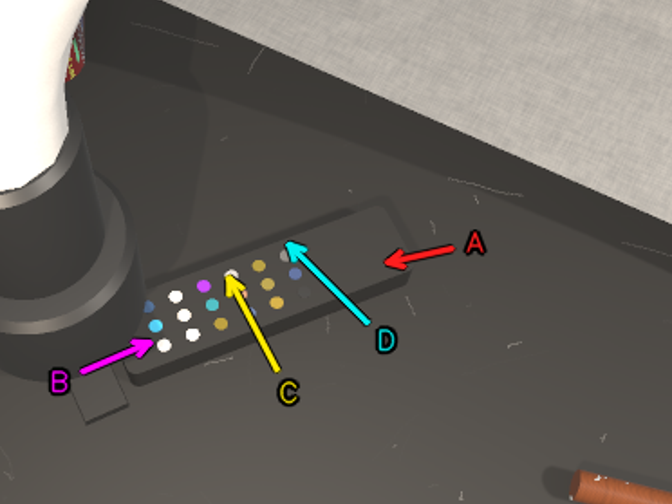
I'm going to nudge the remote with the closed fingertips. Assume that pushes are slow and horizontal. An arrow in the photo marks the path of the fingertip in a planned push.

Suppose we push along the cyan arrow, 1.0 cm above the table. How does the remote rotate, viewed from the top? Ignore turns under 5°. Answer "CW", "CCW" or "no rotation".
CCW
